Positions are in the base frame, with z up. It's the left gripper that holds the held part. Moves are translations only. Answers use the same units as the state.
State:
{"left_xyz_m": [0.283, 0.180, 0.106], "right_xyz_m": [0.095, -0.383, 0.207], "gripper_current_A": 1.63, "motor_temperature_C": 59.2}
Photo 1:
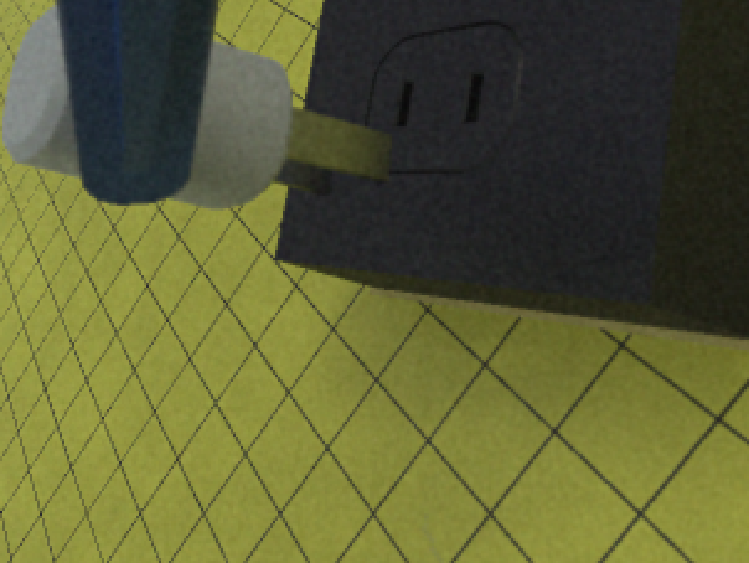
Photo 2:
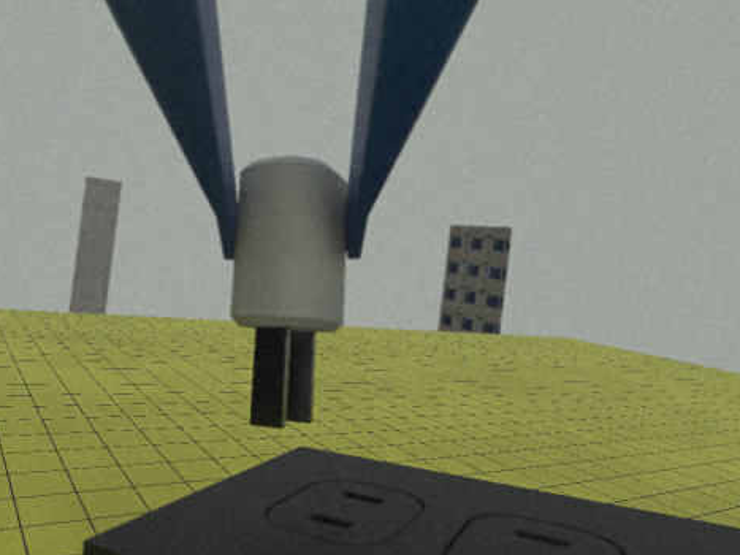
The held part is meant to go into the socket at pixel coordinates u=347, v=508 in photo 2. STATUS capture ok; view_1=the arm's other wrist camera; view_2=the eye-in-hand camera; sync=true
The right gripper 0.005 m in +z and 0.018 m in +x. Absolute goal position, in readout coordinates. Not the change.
[0.113, -0.383, 0.212]
